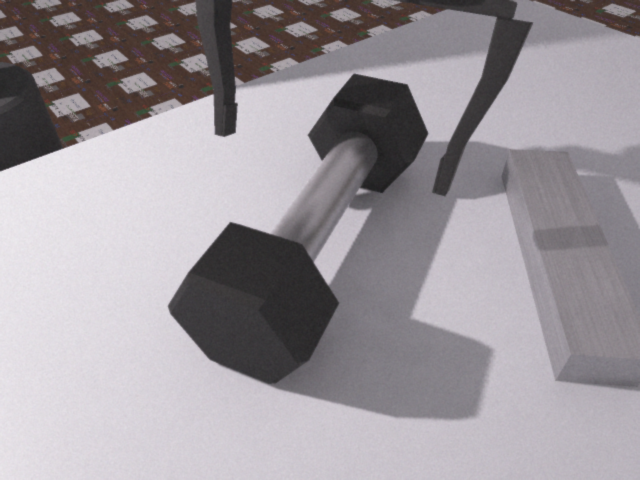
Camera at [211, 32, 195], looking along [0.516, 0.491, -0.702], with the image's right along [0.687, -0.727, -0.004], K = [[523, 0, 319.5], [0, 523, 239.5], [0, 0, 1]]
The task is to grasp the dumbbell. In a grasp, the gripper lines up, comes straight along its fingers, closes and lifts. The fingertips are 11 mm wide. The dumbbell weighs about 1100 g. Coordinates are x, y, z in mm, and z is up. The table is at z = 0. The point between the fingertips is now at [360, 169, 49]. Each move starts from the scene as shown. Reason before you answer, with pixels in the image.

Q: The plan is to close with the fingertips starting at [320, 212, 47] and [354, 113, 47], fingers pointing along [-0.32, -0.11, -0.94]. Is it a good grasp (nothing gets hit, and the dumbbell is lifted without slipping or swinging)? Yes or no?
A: Open fingertips: [201, 164] and [414, 226]
Their height above the table: 47 mm
Way in: clear.
Between the pads: nothing. They close 6 mm short of it.
Answer: No

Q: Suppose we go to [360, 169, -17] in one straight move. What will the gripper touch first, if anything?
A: Path of the gripper's tip: [325, 160] to [325, 256]
Height above the table: 49 mm to -17 mm
After 48 mm, a finger hits the table at [242, 203].
Answer: The table

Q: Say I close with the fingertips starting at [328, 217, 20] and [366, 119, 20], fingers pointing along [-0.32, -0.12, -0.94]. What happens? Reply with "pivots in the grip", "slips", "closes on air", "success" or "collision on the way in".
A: Open fingertips: [217, 195] and [412, 248]
Their height above the table: 20 mm
Way in: clear.
The fingers overlap it by 23 mm from their tips.
Width at the pads: 24 mm
Once gripped, the pads press on it head-on.
Weight: about 1100 g
Center of mass: [320, 204]
The pads can hold that.
Answer: success

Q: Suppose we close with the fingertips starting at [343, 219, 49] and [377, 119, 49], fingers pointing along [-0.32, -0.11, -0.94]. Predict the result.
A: Open fingertips: [230, 135] and [434, 189]
Their height above the table: 49 mm
Way in: clear.
Between the pads: nothing. They close 8 mm short of it.
Answer: The fingers miss it, and close on air.

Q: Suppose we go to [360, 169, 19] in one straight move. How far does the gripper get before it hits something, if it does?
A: Path of the gripper's tip: [325, 160] to [325, 208]
Height above the table: 49 mm to 19 mm
Nothing is in the way.
Answer: All the way

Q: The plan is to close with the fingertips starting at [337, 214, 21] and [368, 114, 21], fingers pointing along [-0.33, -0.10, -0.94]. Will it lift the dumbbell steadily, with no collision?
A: Open fingertips: [233, 189] and [424, 250]
Their height above the table: 21 mm
Way in: clear.
The fingers overlap it by 22 mm from their tips.
Width at the pads: 24 mm
Once gripped, the pads press on it head-on.
Weight: about 1100 g
Center of mass: [320, 204]
The pads can hold that.
Answer: Yes
